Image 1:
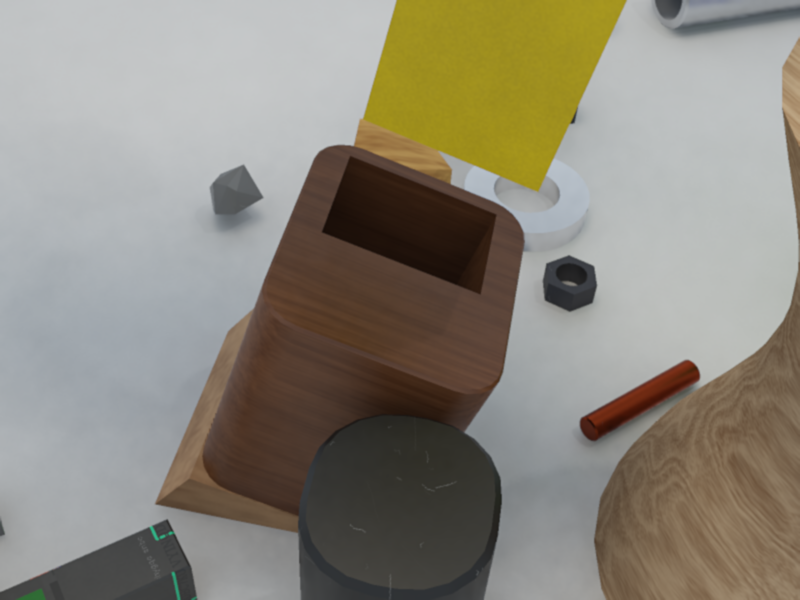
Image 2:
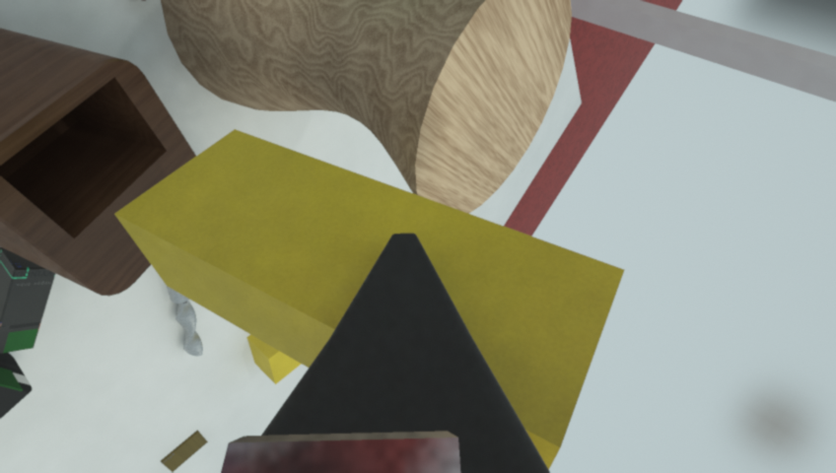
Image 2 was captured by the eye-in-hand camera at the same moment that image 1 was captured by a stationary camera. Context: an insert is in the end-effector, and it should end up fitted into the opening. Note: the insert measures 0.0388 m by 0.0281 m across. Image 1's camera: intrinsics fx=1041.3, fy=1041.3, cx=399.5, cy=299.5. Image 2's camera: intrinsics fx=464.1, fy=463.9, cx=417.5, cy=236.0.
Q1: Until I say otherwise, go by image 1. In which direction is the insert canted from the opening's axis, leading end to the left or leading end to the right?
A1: right
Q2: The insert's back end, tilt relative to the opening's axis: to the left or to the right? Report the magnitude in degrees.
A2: left, 5 deg
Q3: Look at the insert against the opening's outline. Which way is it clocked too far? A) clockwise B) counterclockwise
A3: A
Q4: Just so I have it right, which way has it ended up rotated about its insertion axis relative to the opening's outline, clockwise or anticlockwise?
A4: Clockwise
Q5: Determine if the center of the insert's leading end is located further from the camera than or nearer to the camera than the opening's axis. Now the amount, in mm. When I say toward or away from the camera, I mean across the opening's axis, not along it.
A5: nearer, 5.6 mm
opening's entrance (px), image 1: (413, 222)
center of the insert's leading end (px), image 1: (467, 120)
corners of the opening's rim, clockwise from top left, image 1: (350, 155), (496, 214), (480, 294), (321, 232)
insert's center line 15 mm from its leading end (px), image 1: (489, 61)
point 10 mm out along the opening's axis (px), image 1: (427, 194)
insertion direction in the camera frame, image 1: [-0.32, 0.62, 0.72]
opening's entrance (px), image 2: (94, 159)
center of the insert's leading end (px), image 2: (200, 207)
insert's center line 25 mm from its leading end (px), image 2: (267, 237)
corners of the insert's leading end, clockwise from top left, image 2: (114, 213), (234, 129), (263, 202), (166, 285)
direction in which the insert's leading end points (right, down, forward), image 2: [-0.86, -0.34, 0.37]
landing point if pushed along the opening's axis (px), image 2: (106, 172)
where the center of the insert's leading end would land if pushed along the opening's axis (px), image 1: (409, 238)
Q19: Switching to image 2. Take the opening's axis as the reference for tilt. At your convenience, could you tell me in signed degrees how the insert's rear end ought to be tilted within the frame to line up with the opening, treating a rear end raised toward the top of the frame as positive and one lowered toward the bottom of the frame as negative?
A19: +4°
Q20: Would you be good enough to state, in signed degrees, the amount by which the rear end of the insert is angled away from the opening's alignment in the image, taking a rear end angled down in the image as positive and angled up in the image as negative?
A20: +4°
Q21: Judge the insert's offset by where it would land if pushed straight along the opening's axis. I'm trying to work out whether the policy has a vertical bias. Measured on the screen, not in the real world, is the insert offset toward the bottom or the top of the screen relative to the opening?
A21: Bottom
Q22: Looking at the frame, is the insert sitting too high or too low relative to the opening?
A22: Too low
